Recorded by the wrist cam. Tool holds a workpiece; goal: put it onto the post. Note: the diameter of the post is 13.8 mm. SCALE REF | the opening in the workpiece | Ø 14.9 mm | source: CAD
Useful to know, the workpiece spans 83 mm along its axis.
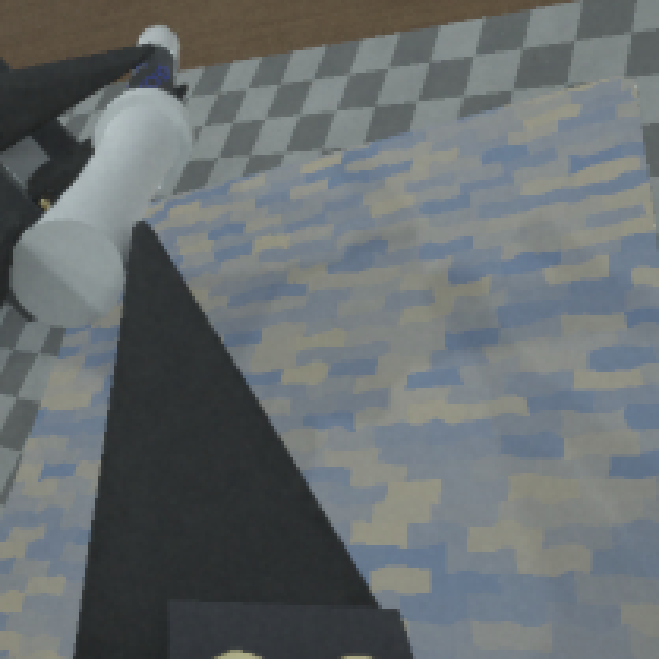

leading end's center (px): (147, 133)
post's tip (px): (151, 89)
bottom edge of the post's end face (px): (152, 112)
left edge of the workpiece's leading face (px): (100, 133)
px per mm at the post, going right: 3.4
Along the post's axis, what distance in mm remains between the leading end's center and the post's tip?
Can't tell exactly from nearly end-on: probably 40 to 68 mm. A look from the side would help.
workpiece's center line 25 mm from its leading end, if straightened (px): (143, 162)
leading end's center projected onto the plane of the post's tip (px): (152, 95)
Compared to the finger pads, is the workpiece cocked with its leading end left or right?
right
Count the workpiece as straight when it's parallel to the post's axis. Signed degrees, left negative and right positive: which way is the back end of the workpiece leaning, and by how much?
-7°
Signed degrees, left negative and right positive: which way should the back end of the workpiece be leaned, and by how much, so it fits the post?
+7°
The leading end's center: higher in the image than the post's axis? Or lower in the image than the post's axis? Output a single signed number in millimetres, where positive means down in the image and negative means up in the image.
+1.9
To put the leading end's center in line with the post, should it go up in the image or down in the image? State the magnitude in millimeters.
up, 1.9 mm
